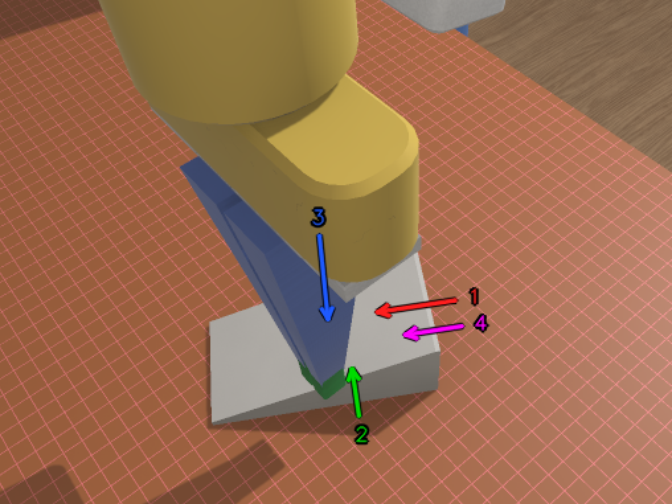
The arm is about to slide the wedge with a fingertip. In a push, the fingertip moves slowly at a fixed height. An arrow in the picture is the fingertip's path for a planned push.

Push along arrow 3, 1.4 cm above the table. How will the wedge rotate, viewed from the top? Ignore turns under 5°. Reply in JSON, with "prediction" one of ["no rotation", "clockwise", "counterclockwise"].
{"prediction": "counterclockwise"}
